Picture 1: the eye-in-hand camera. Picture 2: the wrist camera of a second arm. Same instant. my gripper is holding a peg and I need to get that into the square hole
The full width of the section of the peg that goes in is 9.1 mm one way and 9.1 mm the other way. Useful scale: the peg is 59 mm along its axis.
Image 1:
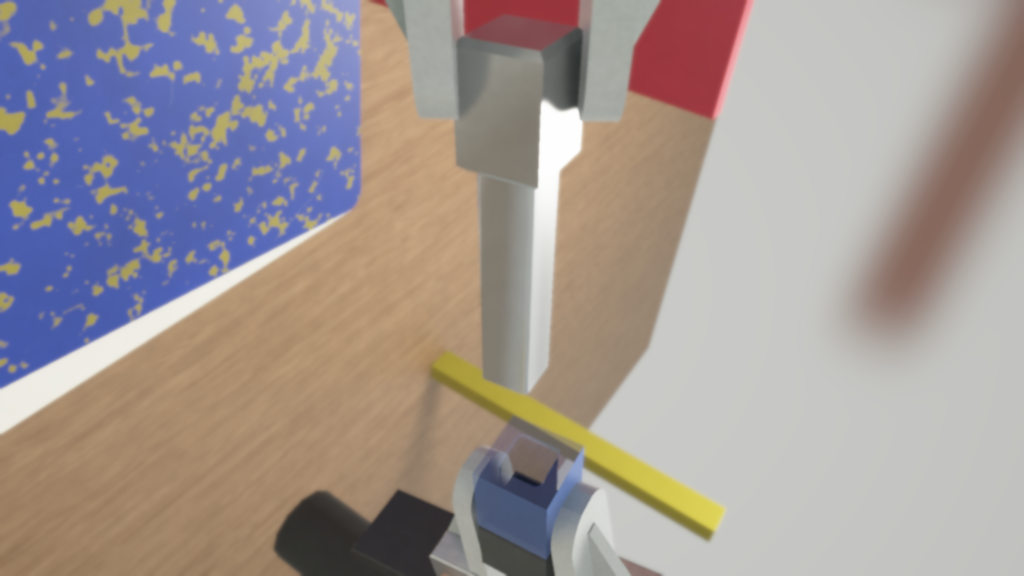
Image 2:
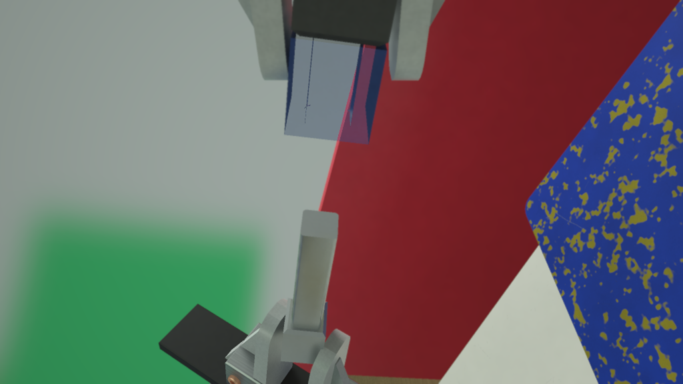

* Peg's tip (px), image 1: (515, 370)
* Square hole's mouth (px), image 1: (529, 459)
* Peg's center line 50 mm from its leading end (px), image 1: (519, 98)
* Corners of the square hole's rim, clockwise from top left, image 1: (520, 434), (560, 451), (538, 487), (497, 467)
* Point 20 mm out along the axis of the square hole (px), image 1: (527, 396)
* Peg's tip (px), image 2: (319, 223)
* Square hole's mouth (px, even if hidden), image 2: (327, 119)
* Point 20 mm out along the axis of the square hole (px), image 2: (318, 192)
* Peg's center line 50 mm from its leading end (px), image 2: (304, 332)
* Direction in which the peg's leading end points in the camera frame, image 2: [0.13, -0.74, -0.66]
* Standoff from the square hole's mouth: 28.2 mm
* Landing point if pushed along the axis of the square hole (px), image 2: (333, 124)
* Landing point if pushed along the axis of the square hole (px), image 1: (518, 463)
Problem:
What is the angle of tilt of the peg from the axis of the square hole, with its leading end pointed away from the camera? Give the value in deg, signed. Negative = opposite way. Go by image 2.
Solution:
-4
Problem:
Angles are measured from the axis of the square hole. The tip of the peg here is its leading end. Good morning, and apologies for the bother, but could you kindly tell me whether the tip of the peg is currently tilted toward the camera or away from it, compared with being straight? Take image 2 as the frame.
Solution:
Toward
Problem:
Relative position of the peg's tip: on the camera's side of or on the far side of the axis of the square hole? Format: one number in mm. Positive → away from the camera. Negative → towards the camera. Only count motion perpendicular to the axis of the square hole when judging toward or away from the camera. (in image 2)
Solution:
-1.8
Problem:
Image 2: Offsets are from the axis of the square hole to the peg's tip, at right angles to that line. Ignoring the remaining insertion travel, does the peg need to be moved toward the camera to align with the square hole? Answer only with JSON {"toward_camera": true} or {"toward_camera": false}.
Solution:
{"toward_camera": false}
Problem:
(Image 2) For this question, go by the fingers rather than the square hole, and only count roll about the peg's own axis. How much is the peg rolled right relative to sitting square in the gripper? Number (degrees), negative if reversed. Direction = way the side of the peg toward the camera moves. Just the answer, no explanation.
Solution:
+28
